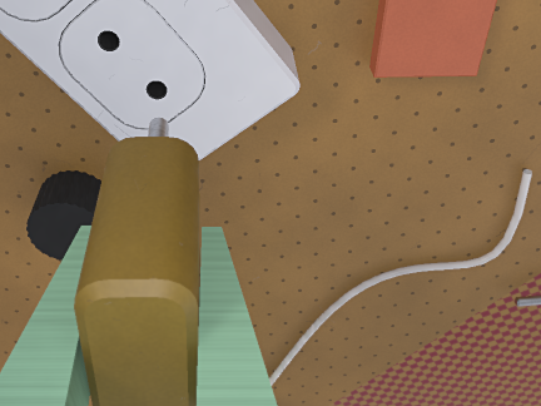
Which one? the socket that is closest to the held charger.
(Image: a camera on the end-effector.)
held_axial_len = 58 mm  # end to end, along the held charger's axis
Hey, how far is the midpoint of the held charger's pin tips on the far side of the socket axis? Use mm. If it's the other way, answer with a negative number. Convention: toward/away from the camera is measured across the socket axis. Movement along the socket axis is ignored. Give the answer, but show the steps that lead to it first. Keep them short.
Tip at (161, 160), socket at (133, 66)
Gap along the axis ≈ 38.8 mm
Pushed straight in, it lands at (171, 82)
Its miss has a component of 7.9 px farther from the camera
Scale that way ≈ 3.22 px/mm
Offset = 7.9 / 3.22 = 2.5 mm
So: 2.5

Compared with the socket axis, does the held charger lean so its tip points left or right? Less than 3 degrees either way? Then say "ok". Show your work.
Tip at (161, 160)
50 mm back along its center line: (144, 326)
If it were straight, that would be at (138, 331)
The difference has a component of 5.5 px right
At about 6.04 px/mm, that's 5.5 / 6.04 = 0.9 mm
Its rear end leans asin(0.9 / 50) = 1° that way, so its tip points left
So: ok

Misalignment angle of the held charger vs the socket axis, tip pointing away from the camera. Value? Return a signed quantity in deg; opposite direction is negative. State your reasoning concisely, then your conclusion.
If it were straight, the held charger would be seen about 35° from end-on
It's seen about 34° from end-on
Its rear end leans 35 - 34 = 1° closer to the camera, so its tip points farther from the camera
So: 1

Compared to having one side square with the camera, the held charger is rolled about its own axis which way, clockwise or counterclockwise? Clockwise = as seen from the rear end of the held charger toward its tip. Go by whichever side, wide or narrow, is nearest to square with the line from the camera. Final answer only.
Counterclockwise

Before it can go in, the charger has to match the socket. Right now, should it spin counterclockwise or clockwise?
counterclockwise

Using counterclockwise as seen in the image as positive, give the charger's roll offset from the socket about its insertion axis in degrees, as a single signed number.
-40

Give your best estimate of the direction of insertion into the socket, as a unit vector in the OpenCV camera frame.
[-0.01, -0.61, 0.79]

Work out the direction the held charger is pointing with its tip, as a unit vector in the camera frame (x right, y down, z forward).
[-0.03, -0.60, 0.80]

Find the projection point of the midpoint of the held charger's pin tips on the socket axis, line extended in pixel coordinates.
(113, 142)
